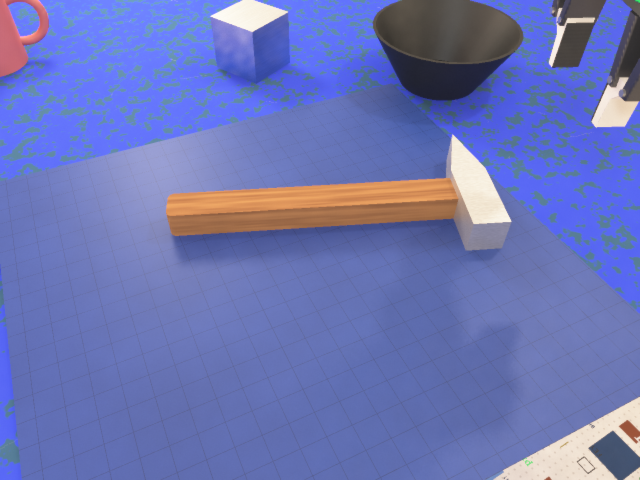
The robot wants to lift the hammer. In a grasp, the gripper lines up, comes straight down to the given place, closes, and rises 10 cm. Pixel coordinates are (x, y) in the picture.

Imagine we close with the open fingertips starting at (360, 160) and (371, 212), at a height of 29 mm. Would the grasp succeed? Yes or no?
No
